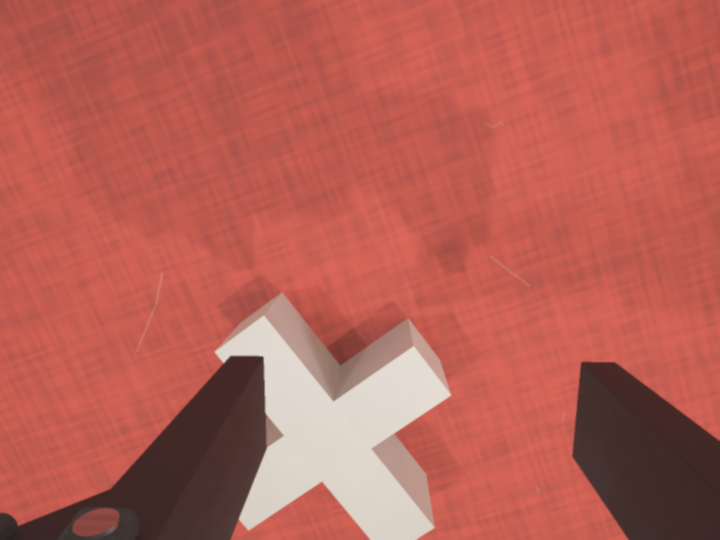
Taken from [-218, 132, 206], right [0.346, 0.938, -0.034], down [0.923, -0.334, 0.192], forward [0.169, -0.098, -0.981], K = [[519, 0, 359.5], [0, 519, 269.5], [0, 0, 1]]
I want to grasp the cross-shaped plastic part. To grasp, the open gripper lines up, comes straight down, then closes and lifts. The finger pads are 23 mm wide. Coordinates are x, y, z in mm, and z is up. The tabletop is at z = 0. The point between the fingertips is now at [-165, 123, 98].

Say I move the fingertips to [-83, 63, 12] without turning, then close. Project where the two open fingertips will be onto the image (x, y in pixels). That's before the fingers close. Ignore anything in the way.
[252, 526] and [415, 531]

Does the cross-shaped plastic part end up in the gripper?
No.
